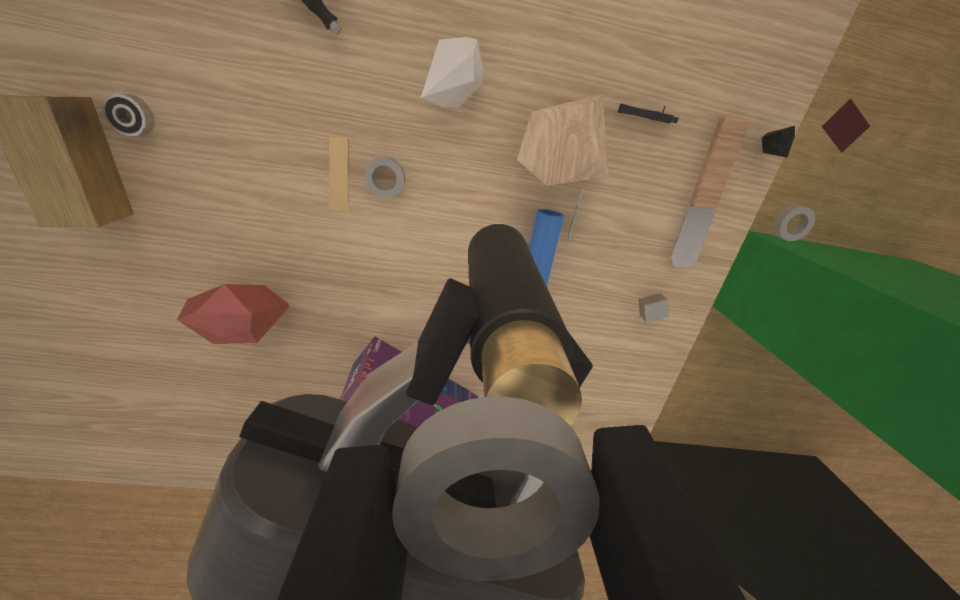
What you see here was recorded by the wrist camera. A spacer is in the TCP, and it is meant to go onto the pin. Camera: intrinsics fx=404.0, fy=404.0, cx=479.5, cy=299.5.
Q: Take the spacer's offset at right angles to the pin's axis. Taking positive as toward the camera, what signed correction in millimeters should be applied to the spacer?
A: +2.5 mm

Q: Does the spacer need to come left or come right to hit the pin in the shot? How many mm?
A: Right, 9.2 mm
